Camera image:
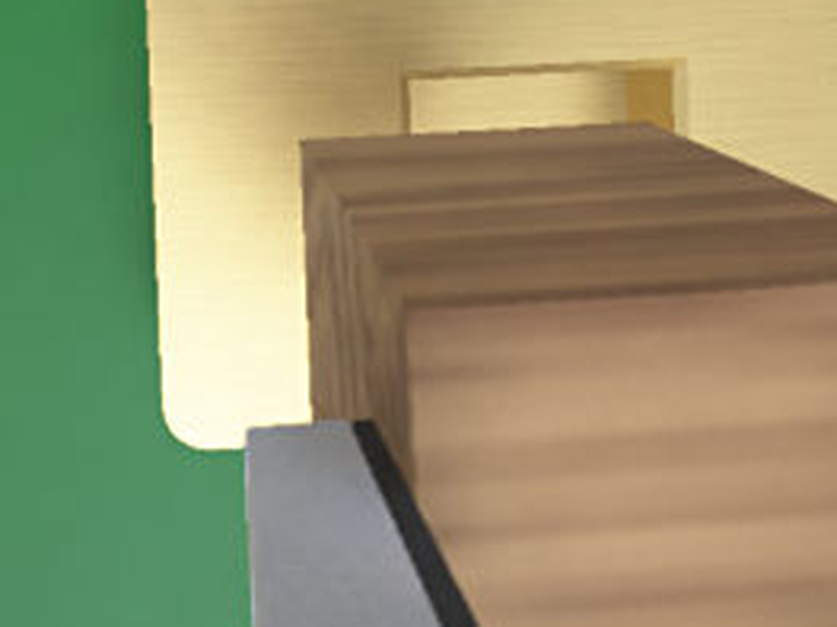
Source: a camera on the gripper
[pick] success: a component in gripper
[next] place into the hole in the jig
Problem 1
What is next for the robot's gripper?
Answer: Shift the component 26.5 mm right. Then push it straight in.
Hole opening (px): (549, 209)
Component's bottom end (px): (480, 304)
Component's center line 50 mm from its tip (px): (615, 466)
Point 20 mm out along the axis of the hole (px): (587, 238)
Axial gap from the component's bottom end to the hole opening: 54.0 mm
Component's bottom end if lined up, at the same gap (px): (672, 302)
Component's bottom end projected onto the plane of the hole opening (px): (402, 210)
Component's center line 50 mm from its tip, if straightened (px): (615, 466)
